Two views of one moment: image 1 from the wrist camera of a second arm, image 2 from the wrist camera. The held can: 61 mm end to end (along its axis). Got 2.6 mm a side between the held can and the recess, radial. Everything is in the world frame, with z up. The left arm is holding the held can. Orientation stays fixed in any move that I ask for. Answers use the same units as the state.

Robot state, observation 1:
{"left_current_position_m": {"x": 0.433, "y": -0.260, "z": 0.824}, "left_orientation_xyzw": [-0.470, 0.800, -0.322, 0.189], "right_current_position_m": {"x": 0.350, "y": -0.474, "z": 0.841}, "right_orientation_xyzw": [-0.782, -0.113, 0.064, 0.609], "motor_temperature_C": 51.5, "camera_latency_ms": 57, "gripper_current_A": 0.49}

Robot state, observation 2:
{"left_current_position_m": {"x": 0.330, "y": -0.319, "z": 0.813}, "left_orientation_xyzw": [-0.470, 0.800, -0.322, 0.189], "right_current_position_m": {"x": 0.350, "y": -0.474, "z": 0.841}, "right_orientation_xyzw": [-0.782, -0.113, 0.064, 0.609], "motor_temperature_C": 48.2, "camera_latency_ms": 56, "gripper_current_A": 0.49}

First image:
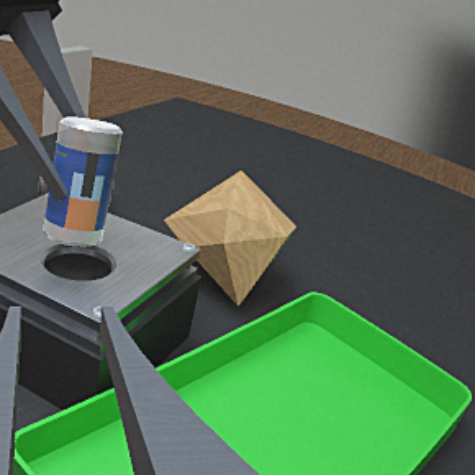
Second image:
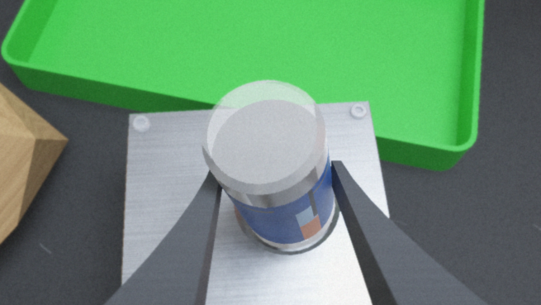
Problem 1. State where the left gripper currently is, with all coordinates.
{"x": 0.330, "y": -0.319, "z": 0.813}

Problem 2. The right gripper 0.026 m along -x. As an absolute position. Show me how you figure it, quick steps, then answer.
Now at {"x": 0.350, "y": -0.474, "z": 0.841}
Move by {"x": -0.026, "y": 0.000, "z": 0.000}
x: 0.350 - 0.026 = 0.324
y: -0.474 + 0.000 = -0.474
z: 0.841 + 0.000 = 0.841
So: {"x": 0.324, "y": -0.474, "z": 0.841}
